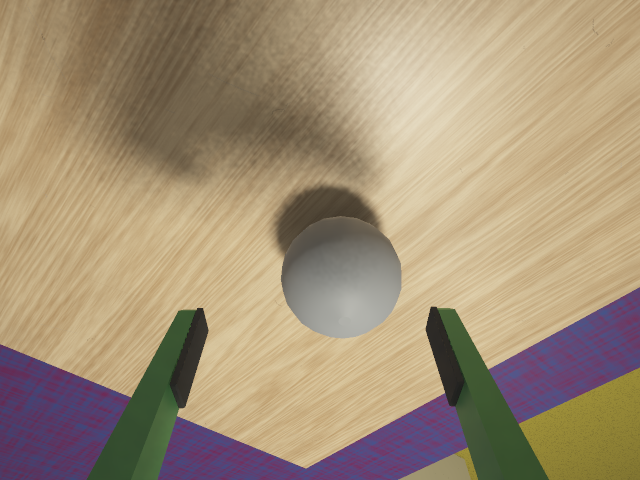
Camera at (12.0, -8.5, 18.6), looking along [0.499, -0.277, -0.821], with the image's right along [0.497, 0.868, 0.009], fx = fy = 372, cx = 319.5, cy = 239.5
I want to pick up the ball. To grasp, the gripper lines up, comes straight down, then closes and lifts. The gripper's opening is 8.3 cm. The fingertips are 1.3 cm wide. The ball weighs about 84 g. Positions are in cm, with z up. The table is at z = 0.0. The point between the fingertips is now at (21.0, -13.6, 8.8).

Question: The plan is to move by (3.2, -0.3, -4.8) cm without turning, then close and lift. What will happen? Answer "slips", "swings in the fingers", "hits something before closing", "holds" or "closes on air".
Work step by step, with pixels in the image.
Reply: Open fingertips: (263, 289) and (421, 288)
Their height above the table: 4.0 cm
Way in: clear.
The fingers overlap it by 2.4 cm from their tips.
Width at the pads: 6.1 cm
Once gripped, the pads press on it about 10° from head-on.
Weight: about 84 g
Center of mass: (341, 276), 0.2 cm horizontally from the middle of where it's gripped
The pads can hold that.
Answer: holds

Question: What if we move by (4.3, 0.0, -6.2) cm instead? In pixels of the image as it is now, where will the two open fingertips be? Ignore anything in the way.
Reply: (282, 284) and (427, 283)

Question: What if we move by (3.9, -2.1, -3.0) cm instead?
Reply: (238, 335) and (401, 334)

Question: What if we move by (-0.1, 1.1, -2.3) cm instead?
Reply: (238, 267) and (438, 266)

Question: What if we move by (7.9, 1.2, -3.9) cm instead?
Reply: (331, 343) and (479, 342)

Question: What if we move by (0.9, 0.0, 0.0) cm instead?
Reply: (221, 332) and (435, 331)

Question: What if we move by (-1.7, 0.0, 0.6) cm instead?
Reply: (169, 300) and (413, 299)

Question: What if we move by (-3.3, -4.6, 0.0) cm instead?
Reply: (48, 309) and (276, 308)

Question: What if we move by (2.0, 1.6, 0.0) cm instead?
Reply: (271, 336) and (483, 335)
